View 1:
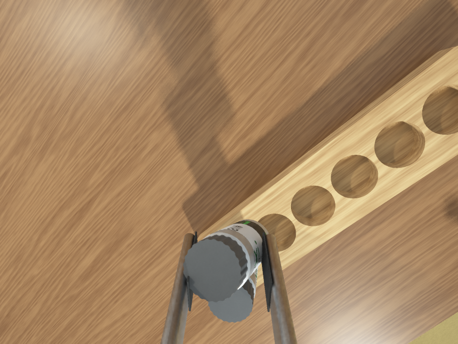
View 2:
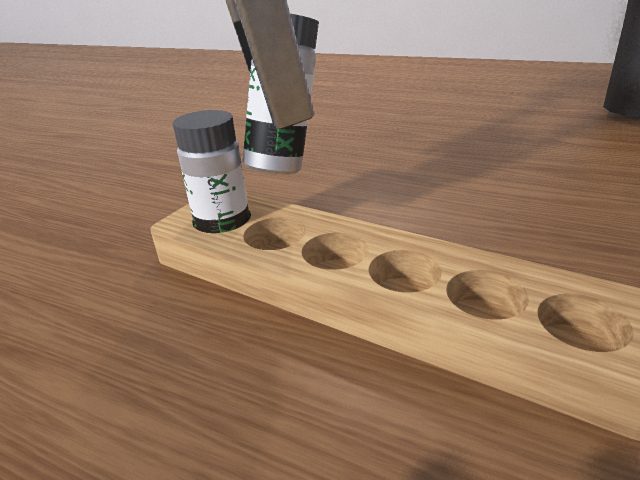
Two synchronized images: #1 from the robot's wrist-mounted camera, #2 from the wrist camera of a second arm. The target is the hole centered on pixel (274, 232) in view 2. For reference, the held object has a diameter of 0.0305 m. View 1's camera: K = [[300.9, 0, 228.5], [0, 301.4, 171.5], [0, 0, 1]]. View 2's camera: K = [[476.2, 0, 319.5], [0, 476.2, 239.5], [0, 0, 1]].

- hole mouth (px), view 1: (274, 233)
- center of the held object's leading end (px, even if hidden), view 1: (249, 241)
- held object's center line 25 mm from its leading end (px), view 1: (239, 248)
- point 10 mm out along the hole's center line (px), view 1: (274, 238)
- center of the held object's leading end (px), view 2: (271, 168)
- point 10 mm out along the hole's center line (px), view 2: (272, 216)
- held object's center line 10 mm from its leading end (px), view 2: (273, 149)
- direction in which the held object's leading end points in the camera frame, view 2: [-0.14, 0.94, 0.31]
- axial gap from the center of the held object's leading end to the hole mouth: 27.8 mm
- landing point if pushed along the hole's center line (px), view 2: (277, 215)
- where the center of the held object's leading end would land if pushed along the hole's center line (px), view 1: (252, 224)

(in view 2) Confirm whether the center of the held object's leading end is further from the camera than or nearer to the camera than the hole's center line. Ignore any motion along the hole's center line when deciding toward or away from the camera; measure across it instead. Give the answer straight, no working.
further

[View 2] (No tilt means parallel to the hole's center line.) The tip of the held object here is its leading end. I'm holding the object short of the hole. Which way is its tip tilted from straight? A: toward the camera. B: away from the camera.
A

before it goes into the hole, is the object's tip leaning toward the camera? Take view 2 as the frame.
yes

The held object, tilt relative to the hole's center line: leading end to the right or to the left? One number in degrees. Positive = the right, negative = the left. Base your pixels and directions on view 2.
-13
